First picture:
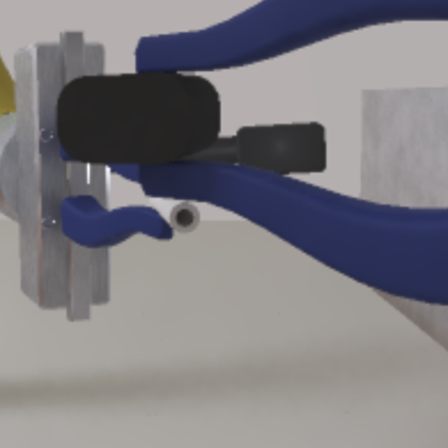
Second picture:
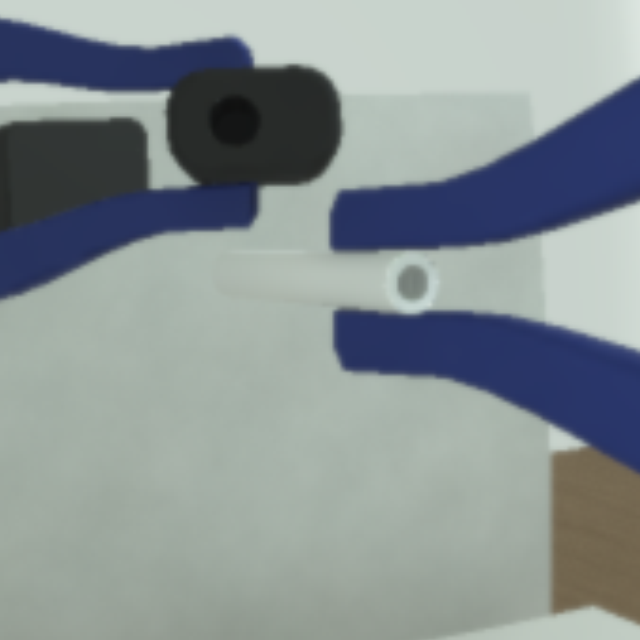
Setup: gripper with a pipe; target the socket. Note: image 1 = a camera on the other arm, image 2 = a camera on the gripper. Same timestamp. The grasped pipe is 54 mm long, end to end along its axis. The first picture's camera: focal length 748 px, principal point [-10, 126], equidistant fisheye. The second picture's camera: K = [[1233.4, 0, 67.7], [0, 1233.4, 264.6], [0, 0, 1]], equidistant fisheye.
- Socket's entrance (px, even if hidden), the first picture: [175, 114]
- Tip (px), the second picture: [232, 273]
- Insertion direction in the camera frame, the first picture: [-0.51, 0.05, -0.86]
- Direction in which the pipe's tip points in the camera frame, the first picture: [-0.11, 0.00, -0.99]
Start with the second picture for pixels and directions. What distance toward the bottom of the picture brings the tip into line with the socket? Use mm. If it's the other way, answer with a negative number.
-23.7
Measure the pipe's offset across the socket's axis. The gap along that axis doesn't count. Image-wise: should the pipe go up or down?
Up
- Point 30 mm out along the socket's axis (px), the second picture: [228, 93]
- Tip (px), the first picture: [184, 217]
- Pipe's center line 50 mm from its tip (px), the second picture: [396, 282]
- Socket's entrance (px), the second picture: [234, 120]
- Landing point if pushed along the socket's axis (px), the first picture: [182, 219]
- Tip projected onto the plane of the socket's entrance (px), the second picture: [233, 273]
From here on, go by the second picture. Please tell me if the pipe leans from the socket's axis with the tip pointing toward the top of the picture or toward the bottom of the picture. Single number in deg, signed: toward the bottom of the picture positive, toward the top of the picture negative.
-1.0
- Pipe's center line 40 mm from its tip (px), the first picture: [164, 200]
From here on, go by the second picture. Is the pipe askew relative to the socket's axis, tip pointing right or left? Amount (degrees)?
Left, 24.1°
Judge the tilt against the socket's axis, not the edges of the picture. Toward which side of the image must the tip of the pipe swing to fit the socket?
Right
